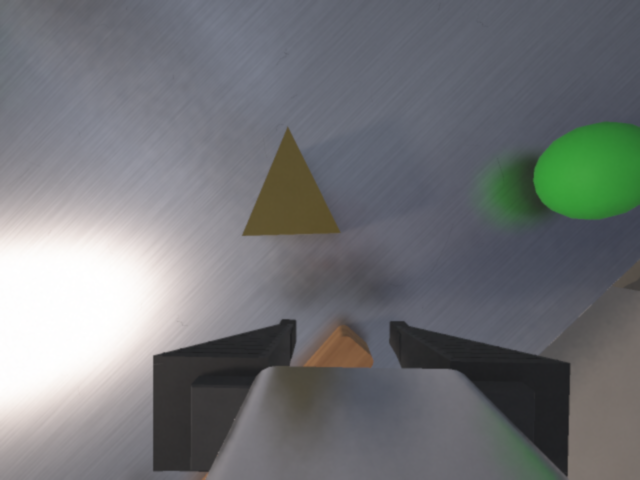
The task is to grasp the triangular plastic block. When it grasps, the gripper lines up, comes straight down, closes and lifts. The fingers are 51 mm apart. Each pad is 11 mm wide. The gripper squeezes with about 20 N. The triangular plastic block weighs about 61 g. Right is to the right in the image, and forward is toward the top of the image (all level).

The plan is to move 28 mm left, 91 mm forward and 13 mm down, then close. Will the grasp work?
Yes
